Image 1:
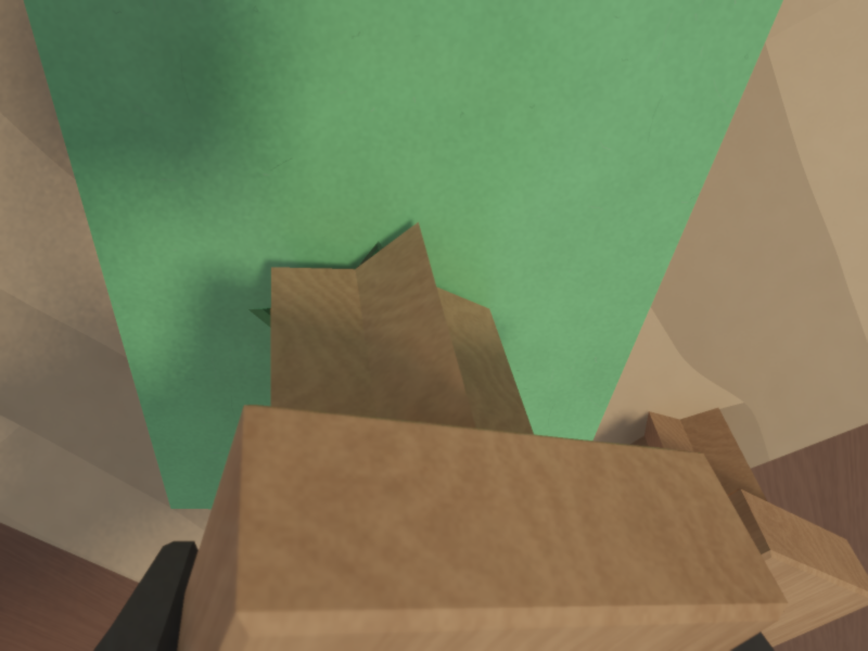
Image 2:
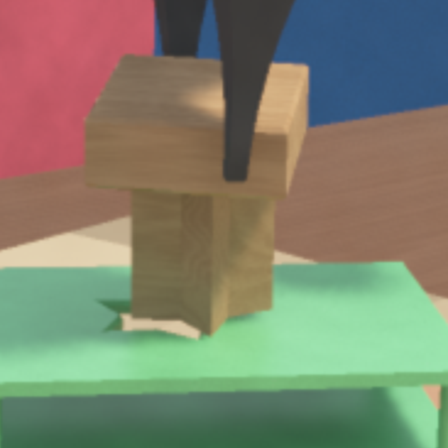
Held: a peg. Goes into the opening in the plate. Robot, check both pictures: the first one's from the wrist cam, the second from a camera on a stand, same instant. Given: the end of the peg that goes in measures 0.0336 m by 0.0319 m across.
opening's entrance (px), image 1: (372, 343)
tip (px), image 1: (375, 316)
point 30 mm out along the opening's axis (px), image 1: (369, 507)
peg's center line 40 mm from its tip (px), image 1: (418, 573)
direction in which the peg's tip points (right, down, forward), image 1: [-0.18, -0.69, 0.70]
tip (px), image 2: (198, 304)
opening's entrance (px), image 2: (165, 314)
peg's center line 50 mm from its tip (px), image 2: (200, 107)
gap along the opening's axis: 2.3 mm
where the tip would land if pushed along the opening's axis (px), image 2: (198, 313)
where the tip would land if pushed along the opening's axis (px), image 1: (375, 306)
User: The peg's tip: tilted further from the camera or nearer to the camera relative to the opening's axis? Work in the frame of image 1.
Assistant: nearer
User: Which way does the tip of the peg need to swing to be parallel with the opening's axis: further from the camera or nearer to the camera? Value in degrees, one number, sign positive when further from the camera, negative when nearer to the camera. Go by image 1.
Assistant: 2
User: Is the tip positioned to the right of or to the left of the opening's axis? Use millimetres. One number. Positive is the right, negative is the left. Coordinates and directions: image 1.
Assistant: 0.5
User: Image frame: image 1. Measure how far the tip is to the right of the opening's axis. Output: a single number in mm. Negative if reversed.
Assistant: 0.5
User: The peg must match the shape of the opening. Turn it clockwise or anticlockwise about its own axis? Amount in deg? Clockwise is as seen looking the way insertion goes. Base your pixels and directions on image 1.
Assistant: anticlockwise, 16°
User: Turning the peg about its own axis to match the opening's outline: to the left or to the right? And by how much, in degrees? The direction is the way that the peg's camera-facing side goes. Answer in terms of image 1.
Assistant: left, 16°
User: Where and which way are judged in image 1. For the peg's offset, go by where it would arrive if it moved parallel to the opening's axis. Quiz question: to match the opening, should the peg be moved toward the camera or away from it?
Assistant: Away from it
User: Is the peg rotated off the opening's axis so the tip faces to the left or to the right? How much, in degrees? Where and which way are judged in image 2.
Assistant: right, 1°
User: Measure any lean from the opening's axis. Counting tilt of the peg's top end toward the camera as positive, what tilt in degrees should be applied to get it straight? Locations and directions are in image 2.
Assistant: -7°
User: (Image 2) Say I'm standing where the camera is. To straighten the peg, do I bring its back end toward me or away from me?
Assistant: Away
